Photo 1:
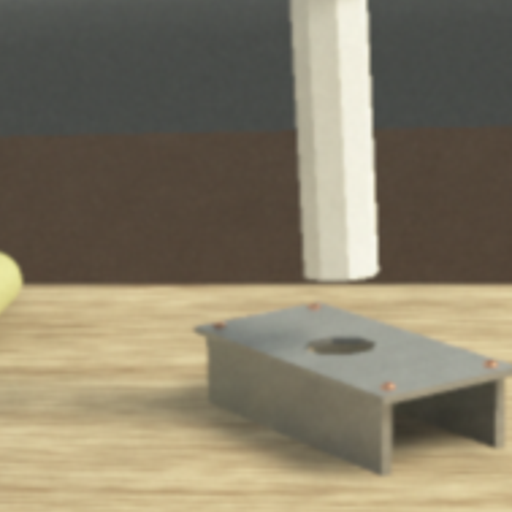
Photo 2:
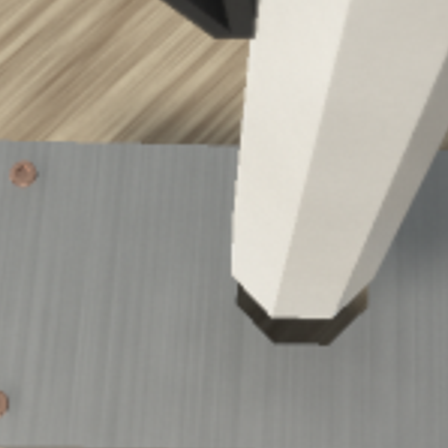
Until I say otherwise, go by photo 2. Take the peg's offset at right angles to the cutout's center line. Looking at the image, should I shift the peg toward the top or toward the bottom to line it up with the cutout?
Shift it toward the top of the image.

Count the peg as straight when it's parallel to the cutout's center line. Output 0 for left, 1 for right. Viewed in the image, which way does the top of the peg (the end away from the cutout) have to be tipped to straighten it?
0

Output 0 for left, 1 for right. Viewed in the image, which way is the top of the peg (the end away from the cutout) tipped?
1
